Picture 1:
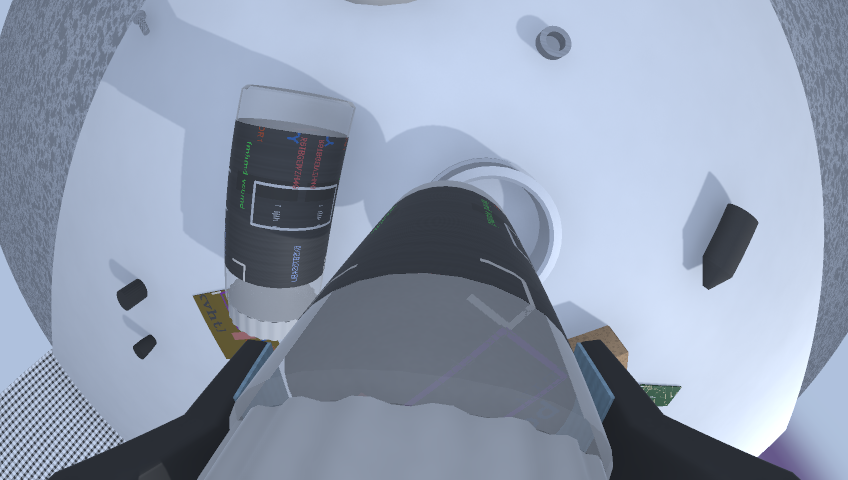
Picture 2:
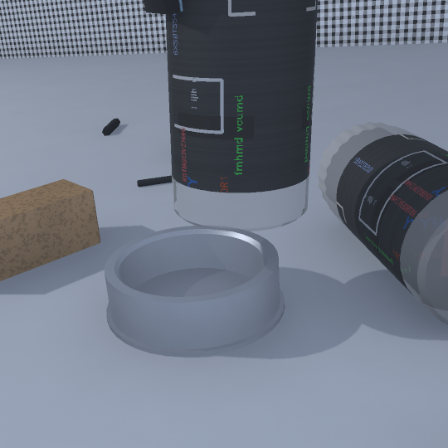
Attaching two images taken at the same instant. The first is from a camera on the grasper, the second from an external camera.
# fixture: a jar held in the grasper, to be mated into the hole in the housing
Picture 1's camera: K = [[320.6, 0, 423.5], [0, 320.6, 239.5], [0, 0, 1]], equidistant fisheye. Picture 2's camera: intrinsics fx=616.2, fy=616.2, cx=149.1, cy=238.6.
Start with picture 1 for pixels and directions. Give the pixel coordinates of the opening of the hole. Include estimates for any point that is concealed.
(490, 242)
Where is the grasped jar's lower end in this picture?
(446, 245)
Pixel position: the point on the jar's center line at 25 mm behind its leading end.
(444, 270)
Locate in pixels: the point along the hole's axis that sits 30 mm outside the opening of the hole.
(501, 268)
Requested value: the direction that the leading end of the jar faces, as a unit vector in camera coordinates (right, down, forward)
[0.11, -0.33, 0.94]
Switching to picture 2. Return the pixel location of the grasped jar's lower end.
(239, 209)
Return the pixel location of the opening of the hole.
(190, 259)
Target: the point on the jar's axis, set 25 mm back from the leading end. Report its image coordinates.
(239, 150)
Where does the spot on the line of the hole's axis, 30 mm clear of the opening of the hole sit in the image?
(184, 193)
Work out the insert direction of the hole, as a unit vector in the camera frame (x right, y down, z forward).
[0.11, 0.91, 0.40]
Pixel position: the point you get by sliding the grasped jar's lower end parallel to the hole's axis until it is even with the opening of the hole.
(241, 252)
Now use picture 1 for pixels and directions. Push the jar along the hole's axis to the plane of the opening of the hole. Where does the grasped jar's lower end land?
(446, 230)
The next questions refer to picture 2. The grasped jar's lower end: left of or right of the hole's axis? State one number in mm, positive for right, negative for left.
22
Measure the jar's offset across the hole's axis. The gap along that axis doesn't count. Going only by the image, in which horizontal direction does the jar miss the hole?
Rightward
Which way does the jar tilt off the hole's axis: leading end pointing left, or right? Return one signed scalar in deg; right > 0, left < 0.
-3
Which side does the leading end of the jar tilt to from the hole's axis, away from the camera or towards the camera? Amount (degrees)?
1° towards
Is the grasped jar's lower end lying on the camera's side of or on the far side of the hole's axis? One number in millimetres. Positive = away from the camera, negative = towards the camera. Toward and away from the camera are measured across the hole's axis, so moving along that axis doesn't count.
3
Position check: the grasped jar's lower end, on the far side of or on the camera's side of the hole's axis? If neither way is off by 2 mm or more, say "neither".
far side
